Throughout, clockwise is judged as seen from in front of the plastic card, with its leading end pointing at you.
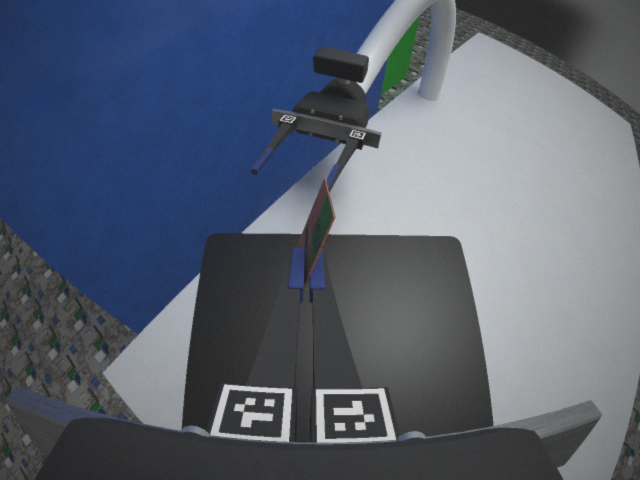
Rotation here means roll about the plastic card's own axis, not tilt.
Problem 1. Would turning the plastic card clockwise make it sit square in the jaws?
yes
